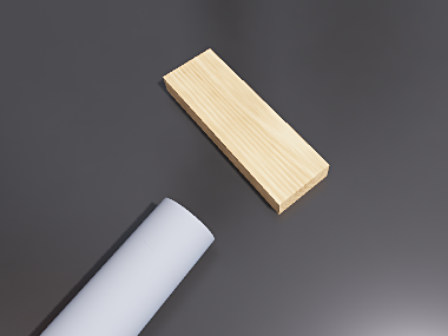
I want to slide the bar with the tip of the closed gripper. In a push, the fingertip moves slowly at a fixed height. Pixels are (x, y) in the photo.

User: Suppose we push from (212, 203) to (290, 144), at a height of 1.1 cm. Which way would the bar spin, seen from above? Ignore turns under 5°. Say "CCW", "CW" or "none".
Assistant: CCW
